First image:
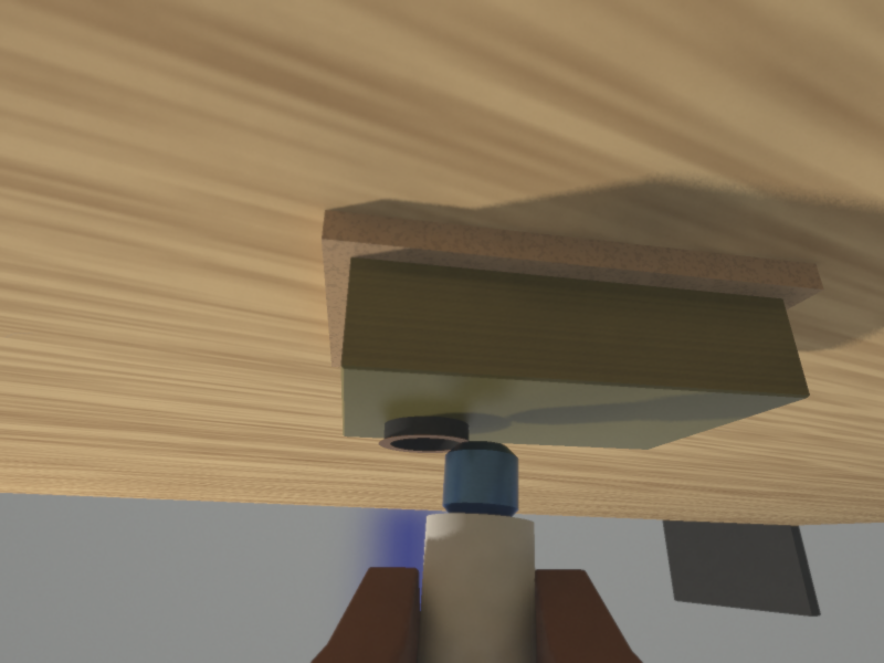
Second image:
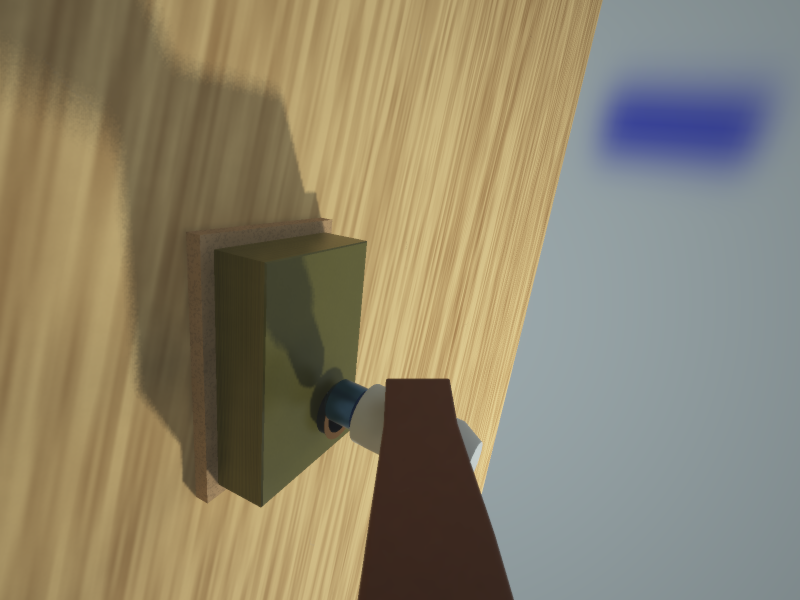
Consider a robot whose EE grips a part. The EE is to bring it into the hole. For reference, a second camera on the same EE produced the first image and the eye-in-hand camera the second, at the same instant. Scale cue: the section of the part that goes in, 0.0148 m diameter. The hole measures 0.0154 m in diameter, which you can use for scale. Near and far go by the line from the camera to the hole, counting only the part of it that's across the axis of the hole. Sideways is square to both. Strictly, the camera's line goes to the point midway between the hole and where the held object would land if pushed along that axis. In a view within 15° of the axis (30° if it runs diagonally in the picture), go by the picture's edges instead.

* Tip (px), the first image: [481, 446]
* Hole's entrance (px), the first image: [426, 444]
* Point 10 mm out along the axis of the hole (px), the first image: [425, 493]
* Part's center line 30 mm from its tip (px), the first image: [477, 615]
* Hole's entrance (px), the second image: [340, 412]
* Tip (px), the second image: [333, 396]
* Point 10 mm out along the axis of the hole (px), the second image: [363, 421]
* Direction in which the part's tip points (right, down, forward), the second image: [-0.86, -0.29, 0.42]
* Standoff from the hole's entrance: 1.4 mm
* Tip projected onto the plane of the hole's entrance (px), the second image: [330, 395]
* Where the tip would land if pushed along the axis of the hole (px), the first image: [481, 440]
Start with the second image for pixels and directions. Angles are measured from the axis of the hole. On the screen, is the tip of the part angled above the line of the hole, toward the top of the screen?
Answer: Yes
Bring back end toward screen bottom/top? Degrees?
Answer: Toward screen top, 4°
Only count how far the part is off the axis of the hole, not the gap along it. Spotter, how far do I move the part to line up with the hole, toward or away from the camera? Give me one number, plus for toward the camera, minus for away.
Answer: -12.1 mm
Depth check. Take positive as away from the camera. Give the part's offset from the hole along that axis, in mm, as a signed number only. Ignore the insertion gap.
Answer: -12.1
